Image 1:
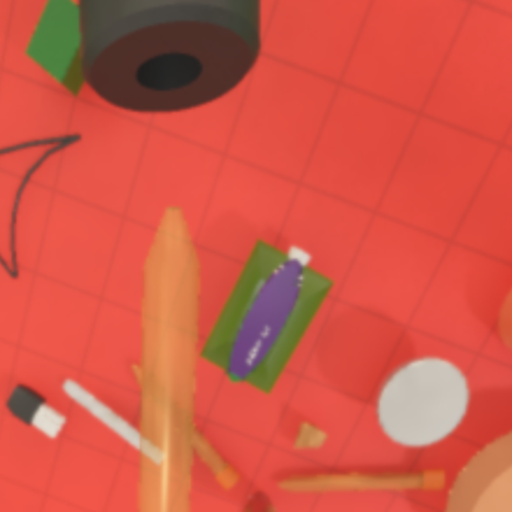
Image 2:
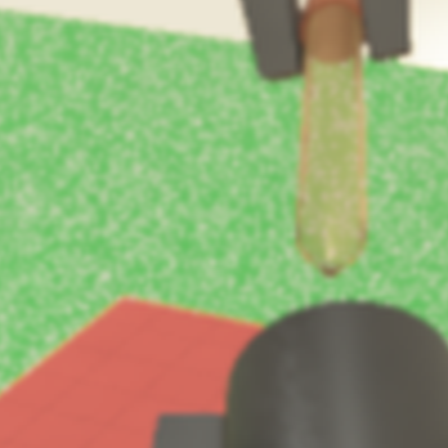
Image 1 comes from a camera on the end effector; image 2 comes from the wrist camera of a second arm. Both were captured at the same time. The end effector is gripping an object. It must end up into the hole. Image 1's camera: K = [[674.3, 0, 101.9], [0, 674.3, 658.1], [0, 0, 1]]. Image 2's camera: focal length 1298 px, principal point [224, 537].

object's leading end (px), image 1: [173, 208]
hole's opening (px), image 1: [168, 72]
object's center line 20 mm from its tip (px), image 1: [169, 351]
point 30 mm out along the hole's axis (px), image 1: [173, 294]
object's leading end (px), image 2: [330, 269]
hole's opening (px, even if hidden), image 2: [343, 386]
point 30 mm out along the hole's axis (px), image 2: [329, 231]
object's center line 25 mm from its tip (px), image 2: [332, 174]
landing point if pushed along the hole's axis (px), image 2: [339, 370]
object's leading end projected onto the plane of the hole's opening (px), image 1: [171, 62]
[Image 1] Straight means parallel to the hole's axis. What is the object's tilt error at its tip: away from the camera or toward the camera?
The tip is off by 6° toward the camera.
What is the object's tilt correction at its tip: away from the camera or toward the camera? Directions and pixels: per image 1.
The tip needs 6° away from the camera.
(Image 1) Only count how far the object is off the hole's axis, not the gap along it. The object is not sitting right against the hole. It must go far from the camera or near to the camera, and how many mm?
Far from the camera, by 2.5 mm.
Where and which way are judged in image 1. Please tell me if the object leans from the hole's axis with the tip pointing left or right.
right
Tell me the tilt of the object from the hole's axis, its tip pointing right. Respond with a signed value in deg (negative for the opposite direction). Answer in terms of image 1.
+3
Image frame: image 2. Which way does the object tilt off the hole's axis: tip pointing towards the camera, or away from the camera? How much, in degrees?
towards, 6°
